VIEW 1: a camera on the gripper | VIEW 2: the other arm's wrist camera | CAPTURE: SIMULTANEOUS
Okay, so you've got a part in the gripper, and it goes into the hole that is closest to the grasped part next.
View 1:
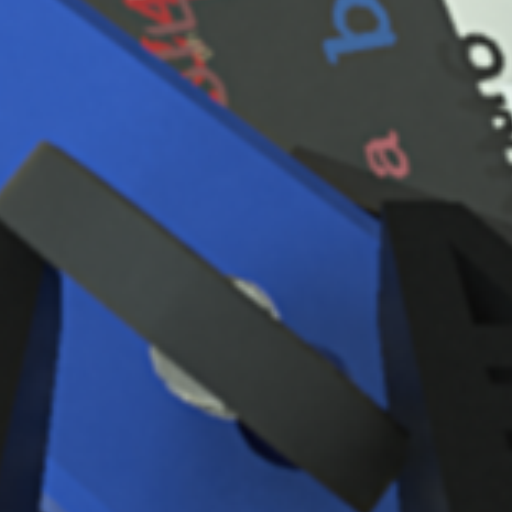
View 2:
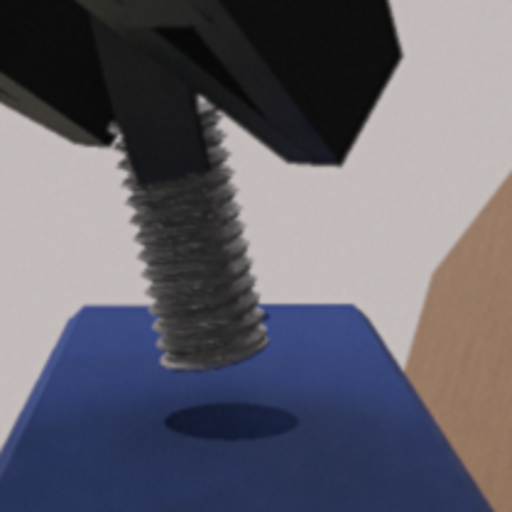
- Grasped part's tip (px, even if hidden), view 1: x=235, y=359
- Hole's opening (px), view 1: x=296, y=403
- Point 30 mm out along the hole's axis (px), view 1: x=318, y=272
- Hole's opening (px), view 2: x=231, y=420
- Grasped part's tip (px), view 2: x=215, y=354
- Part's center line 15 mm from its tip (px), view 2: x=171, y=146
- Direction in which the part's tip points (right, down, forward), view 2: [0.20, 0.95, 0.24]
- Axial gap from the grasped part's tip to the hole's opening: 0.0035 m
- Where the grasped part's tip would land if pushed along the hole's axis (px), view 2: x=216, y=402
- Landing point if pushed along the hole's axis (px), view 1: x=235, y=371
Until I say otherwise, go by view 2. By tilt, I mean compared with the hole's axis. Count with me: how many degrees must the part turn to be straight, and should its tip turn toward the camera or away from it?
3.1 degrees, toward the camera.
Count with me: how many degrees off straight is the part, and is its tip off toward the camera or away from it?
3.1 degrees, away from the camera.
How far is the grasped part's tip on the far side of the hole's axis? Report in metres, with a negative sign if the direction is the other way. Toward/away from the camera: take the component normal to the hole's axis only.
0.0048
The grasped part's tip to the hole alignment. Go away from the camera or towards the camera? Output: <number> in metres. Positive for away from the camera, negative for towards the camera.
-0.0048
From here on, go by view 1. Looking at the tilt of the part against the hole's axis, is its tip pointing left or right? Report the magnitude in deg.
Right, 4.9°
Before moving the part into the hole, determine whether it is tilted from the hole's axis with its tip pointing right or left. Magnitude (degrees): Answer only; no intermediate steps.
Right, 4.9°
